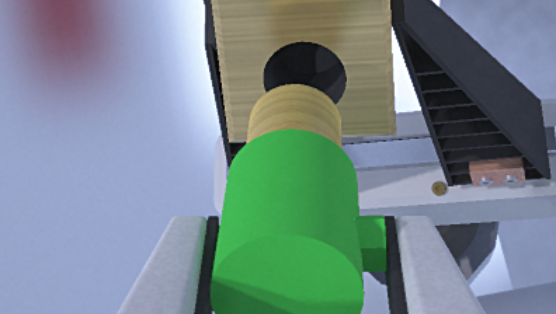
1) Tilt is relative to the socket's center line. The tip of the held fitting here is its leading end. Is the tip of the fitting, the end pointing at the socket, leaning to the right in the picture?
No
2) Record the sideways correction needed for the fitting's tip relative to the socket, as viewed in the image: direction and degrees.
Right, 2°
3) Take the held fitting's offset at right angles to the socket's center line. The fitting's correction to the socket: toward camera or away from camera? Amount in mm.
Away from camera, 1.7 mm.
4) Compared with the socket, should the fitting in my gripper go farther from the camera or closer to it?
It should go farther from the camera.
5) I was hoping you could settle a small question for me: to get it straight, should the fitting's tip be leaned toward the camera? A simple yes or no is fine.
No
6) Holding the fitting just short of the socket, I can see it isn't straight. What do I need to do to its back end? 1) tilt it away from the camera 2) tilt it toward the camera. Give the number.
2
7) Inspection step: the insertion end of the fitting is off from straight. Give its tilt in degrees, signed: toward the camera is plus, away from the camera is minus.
2°
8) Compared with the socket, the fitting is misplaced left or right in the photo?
Left
